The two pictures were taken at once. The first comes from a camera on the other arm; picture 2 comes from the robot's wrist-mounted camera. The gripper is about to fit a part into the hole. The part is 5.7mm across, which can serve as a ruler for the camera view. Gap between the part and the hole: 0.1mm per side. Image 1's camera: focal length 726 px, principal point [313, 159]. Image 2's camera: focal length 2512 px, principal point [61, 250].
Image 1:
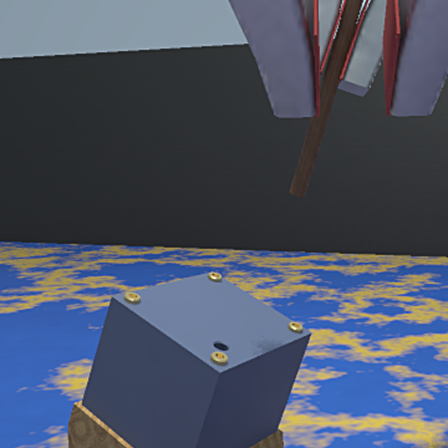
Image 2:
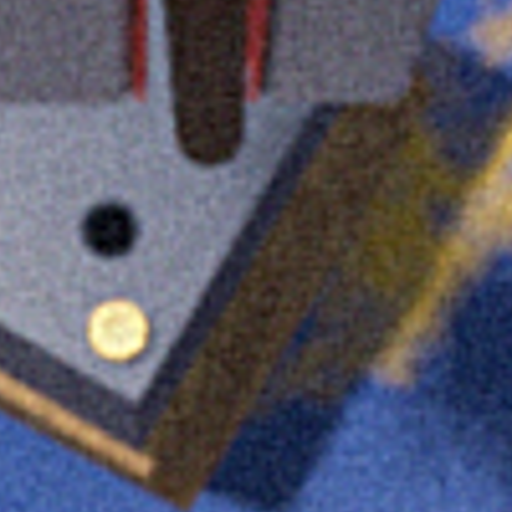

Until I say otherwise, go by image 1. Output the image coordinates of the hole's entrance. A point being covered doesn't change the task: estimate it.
[221, 345]

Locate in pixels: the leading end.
[297, 193]

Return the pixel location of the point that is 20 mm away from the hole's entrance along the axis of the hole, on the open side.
[236, 298]

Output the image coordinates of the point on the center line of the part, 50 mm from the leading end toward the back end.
[338, 56]

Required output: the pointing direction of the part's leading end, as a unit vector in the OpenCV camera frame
[-0.28, 0.94, 0.22]

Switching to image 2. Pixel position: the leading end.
[209, 133]

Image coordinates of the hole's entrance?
[110, 229]

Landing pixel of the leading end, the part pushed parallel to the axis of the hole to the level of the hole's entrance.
[194, 282]

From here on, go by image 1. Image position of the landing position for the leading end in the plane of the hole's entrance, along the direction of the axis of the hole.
[241, 360]

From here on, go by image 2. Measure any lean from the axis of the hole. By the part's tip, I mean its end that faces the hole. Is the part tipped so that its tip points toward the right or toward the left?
Its tip points toward the right.

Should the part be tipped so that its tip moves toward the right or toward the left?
Its tip should move toward the left.

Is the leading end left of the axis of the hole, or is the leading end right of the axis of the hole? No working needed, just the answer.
right

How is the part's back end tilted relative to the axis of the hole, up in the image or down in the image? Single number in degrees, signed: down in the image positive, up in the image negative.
0

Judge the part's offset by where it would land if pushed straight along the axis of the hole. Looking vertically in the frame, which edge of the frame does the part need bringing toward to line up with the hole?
The top edge

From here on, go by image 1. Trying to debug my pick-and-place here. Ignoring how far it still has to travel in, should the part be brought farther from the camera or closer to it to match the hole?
Farther

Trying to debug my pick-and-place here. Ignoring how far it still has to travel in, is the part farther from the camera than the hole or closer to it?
Closer
